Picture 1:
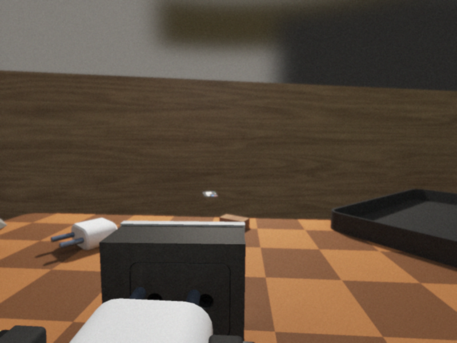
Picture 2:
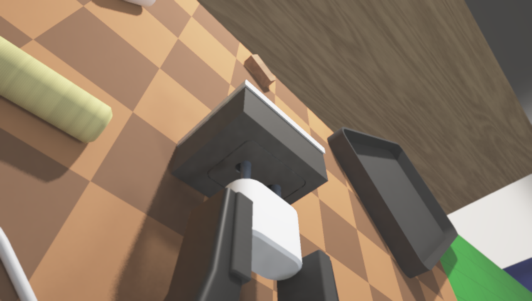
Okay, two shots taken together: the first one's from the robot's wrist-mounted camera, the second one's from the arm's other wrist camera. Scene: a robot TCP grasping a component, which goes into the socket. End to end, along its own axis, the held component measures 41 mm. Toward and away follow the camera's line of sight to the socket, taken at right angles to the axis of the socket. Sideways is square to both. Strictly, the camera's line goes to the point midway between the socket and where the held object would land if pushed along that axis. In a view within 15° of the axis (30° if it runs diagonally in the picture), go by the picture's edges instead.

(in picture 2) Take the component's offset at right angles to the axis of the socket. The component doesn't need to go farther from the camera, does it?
Yes, it does.
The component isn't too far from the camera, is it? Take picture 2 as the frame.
No, it isn't.
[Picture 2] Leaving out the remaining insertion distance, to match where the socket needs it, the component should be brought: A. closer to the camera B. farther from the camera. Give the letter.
B
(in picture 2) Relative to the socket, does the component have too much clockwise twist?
Yes.
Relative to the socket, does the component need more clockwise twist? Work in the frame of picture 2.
No.
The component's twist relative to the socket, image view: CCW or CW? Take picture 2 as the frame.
CW
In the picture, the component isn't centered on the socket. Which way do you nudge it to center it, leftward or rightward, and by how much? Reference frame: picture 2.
Leftward, 2 mm
